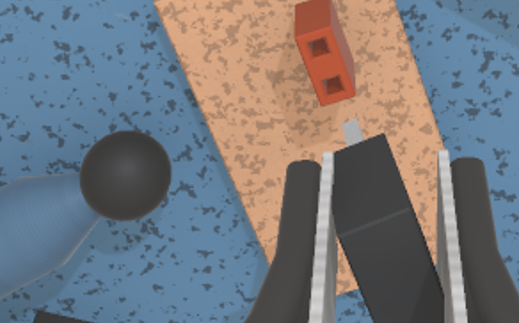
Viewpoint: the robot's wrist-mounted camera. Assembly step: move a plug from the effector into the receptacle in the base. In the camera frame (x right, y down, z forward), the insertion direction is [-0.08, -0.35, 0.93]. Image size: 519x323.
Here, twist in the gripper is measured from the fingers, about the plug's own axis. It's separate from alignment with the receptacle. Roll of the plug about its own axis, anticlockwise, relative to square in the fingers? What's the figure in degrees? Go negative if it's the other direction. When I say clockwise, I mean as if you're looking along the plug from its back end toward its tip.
18

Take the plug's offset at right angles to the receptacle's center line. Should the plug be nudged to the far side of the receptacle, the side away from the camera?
Yes

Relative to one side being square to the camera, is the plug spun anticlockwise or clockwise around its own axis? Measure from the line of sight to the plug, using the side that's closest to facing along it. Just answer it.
Anticlockwise

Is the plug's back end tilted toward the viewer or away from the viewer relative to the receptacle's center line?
Toward

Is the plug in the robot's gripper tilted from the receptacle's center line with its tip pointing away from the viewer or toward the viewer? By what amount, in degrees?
5 degrees away
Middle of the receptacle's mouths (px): (325, 68)
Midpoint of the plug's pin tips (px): (360, 150)
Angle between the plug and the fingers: 12 degrees
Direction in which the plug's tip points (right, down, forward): [-0.16, -0.26, 0.95]

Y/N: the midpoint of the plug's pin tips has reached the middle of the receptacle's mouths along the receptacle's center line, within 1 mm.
No
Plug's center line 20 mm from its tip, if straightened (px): (367, 232)
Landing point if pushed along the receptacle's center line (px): (353, 62)
